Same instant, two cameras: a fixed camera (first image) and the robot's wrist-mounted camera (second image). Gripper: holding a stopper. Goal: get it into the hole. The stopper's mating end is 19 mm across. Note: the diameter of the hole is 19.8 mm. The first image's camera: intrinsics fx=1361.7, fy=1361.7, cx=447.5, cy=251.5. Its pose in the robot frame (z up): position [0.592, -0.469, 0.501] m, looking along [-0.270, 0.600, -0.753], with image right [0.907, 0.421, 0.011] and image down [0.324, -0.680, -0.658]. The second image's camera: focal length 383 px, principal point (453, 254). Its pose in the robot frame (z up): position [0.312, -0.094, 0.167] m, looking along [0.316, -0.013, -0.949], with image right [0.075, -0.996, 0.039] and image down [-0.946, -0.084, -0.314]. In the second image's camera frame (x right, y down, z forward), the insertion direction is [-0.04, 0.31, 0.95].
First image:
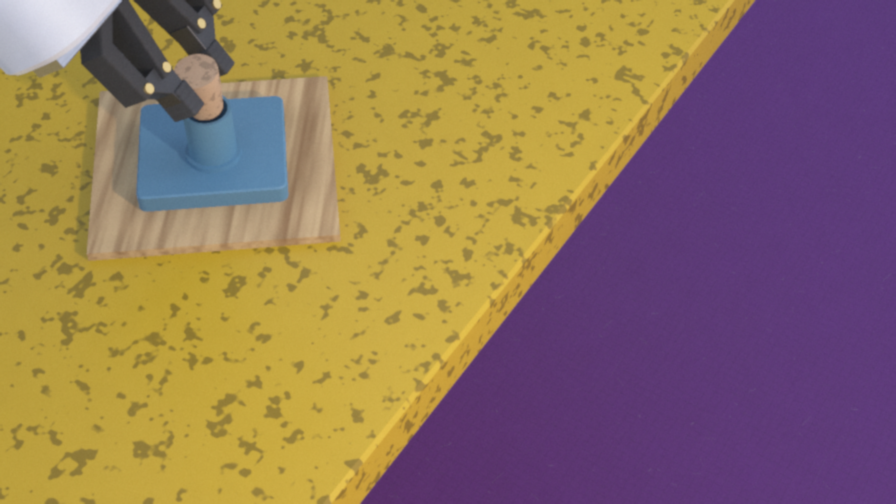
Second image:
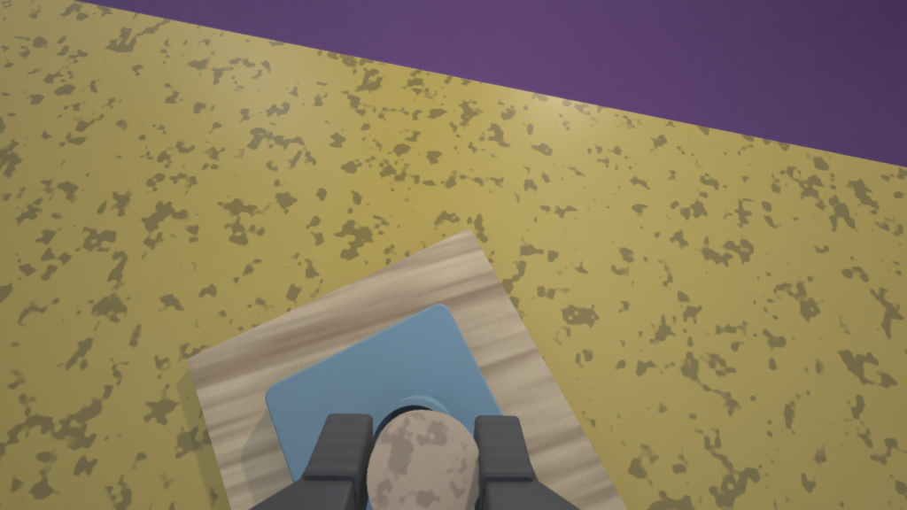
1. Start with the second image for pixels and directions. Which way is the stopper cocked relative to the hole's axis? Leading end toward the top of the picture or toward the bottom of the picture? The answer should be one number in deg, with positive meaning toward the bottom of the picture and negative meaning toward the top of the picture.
1

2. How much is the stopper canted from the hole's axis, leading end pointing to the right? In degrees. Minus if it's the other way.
-9

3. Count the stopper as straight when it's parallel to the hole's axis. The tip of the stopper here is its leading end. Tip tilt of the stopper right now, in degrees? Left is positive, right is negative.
+9°
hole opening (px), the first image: (206, 108)
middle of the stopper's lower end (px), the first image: (205, 106)
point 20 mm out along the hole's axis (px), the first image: (201, 76)
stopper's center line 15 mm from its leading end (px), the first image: (199, 86)
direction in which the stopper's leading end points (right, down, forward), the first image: [0.03, 0.54, 0.84]
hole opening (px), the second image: (412, 449)
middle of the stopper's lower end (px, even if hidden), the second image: (412, 450)
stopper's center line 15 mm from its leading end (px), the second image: (419, 461)
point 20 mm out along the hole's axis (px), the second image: (405, 466)
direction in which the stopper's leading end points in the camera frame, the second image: [-0.19, 0.32, 0.93]
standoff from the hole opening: 1 mm
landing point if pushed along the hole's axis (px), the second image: (412, 449)
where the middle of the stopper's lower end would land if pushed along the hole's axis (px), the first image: (206, 108)
